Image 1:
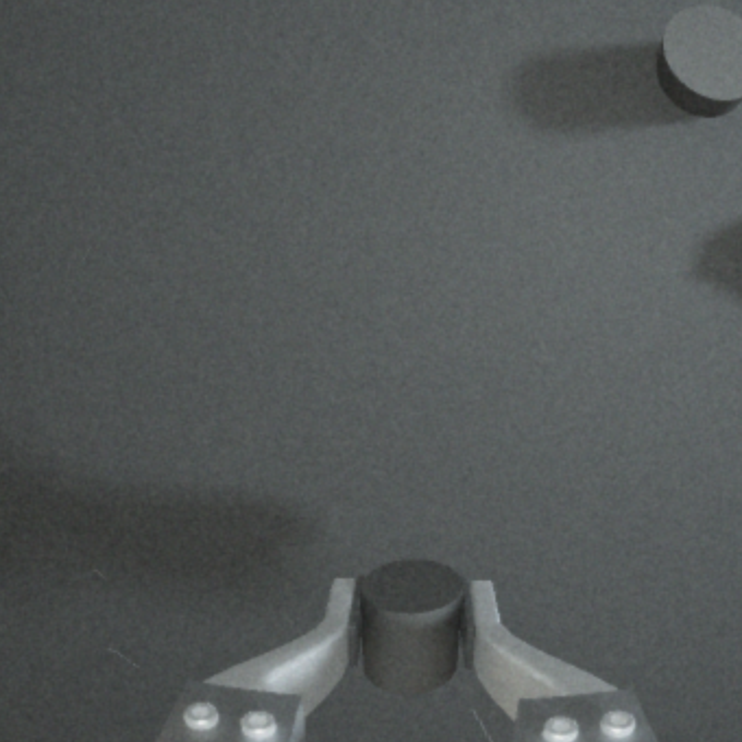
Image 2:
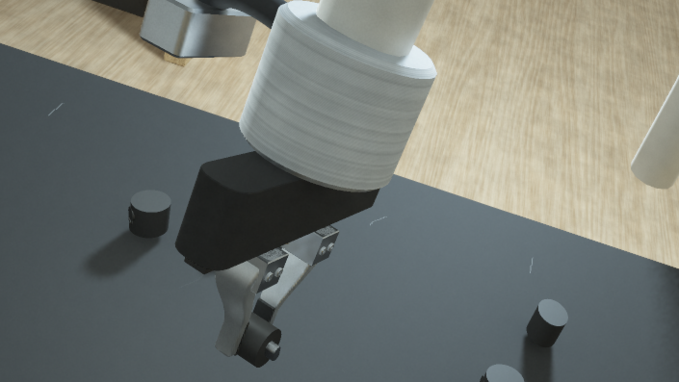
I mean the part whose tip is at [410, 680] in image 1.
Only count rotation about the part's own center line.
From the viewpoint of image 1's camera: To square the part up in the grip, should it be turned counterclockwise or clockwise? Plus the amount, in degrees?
16.9° counterclockwise
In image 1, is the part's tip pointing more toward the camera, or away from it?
away
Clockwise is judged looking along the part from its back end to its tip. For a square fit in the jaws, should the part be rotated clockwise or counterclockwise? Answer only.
counterclockwise
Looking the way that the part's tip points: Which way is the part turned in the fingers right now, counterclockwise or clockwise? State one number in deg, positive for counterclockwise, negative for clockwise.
-16.9
